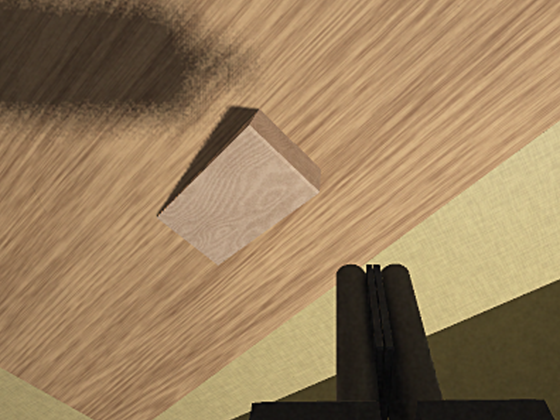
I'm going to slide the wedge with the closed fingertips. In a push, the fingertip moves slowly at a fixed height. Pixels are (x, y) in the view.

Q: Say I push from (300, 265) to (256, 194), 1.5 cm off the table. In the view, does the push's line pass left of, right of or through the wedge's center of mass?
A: Through it

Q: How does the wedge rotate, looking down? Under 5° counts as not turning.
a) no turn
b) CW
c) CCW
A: a
